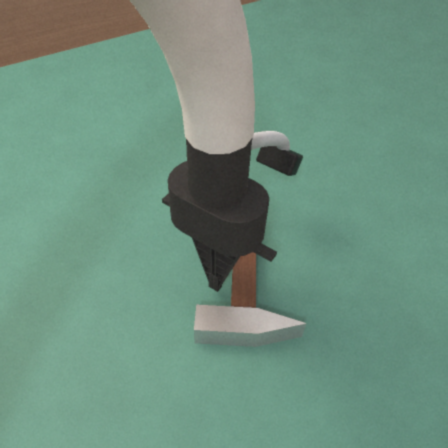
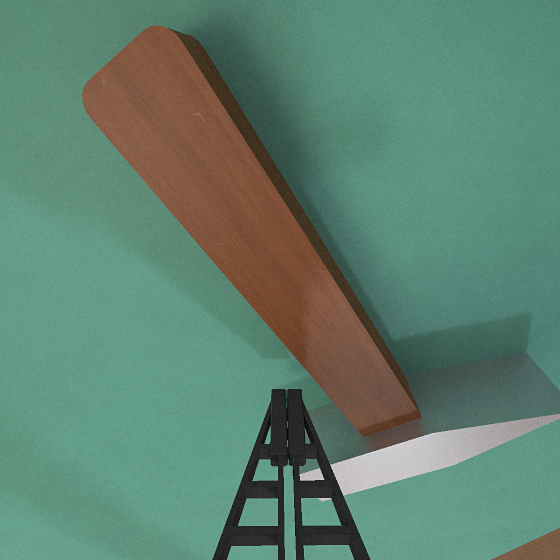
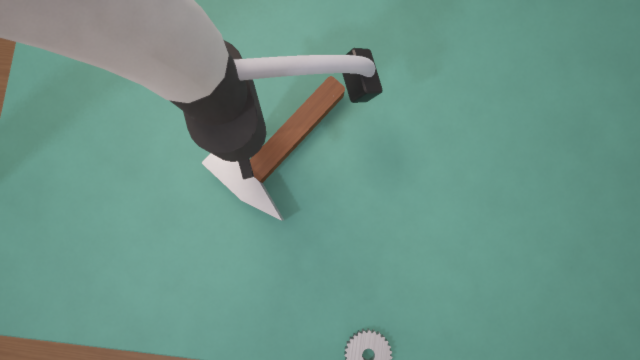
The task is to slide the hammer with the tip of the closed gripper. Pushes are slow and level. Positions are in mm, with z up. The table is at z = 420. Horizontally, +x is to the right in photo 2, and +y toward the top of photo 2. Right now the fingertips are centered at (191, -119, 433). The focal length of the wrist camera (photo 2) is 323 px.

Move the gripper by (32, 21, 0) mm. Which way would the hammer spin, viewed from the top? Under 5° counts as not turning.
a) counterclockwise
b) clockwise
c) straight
b

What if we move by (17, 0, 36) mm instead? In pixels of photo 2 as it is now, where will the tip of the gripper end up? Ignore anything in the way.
(343, 491)

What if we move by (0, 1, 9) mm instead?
(287, 411)

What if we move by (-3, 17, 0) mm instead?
(278, 365)

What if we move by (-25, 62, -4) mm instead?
(207, 259)

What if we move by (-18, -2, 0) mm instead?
(243, 398)
